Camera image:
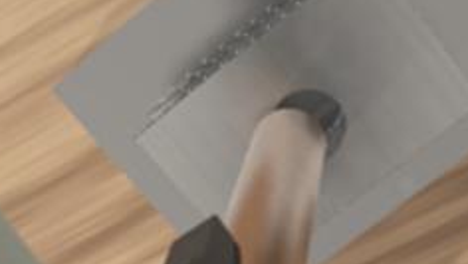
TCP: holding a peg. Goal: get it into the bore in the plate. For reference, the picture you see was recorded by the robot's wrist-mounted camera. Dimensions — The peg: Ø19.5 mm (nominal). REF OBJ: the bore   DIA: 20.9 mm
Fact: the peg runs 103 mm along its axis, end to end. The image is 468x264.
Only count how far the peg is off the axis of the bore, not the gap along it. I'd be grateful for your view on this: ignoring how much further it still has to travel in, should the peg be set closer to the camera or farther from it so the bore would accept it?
closer
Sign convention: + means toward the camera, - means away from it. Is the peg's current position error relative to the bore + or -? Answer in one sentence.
The error is -.
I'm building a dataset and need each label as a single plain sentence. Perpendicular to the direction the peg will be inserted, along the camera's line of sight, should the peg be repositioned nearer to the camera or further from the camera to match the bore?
It should be repositioned nearer to the camera.
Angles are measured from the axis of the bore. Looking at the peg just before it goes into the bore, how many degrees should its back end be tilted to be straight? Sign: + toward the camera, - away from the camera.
+7°
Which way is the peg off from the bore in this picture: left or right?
left
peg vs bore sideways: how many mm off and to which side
5.0 mm, left
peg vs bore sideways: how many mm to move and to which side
5.0 mm, right
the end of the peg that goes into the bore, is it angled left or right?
right
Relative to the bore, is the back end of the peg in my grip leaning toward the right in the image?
No
